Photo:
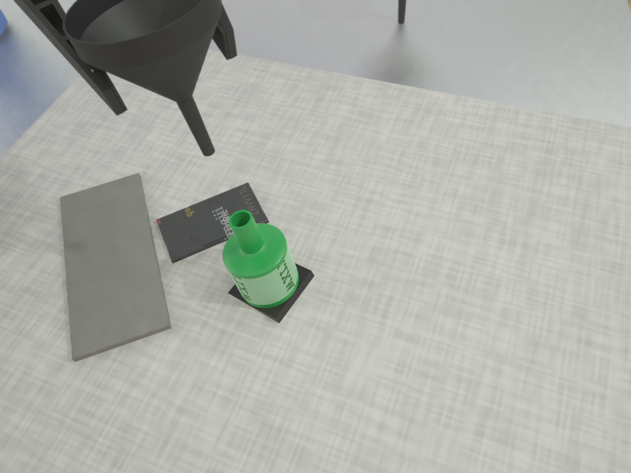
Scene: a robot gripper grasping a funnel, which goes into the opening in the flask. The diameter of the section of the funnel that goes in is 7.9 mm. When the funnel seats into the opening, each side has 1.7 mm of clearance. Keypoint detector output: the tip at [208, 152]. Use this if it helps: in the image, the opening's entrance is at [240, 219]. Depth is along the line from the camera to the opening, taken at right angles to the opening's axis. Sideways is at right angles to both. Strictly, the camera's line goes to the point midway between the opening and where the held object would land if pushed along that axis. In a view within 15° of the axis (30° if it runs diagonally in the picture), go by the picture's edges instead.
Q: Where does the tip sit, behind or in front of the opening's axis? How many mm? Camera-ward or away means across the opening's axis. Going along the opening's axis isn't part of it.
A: behind, 1.7 mm
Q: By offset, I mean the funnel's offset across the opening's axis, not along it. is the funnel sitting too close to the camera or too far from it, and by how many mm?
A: too far from the camera, 1.7 mm
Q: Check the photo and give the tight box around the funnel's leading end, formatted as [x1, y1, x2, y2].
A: [202, 147, 215, 156]
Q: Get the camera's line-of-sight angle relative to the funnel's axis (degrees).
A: 52 degrees
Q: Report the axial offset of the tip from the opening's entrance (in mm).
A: 50.8 mm
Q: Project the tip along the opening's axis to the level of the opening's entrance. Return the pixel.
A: [239, 217]
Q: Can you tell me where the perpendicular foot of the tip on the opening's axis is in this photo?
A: [210, 153]
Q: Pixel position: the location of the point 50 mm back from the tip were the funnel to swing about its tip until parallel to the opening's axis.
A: [168, 65]
